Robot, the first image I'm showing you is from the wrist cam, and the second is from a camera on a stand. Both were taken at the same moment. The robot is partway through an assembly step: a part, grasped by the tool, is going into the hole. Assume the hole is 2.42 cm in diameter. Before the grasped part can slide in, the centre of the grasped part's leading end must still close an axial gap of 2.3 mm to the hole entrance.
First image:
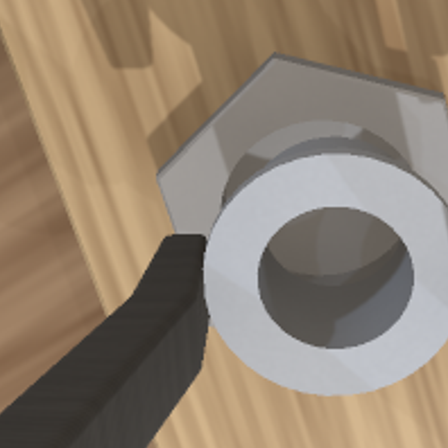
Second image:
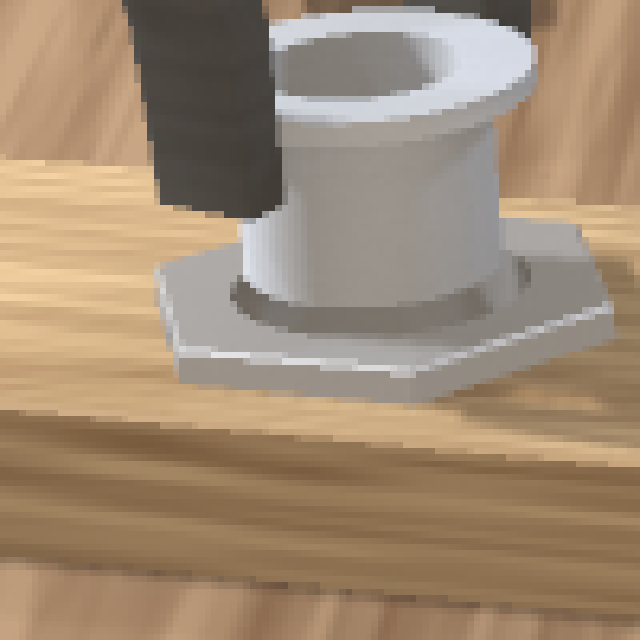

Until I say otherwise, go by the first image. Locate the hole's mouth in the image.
(322, 217)
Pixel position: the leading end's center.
(333, 221)
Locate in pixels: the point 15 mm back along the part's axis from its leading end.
(335, 272)
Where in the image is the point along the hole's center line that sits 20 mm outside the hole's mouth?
(323, 287)
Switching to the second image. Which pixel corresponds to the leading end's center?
(373, 263)
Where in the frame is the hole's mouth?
(381, 284)
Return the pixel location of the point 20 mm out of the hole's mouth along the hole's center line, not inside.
(363, 47)
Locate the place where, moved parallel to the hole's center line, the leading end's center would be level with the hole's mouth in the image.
(375, 290)
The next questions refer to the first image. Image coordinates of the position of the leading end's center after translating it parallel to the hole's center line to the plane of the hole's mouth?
(333, 214)
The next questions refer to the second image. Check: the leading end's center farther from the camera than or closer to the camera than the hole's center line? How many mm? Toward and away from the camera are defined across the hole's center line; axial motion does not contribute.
Closer, 1 mm
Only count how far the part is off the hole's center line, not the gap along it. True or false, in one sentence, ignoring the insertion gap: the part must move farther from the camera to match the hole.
True, it must move farther from the camera.
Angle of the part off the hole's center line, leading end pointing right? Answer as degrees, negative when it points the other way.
0
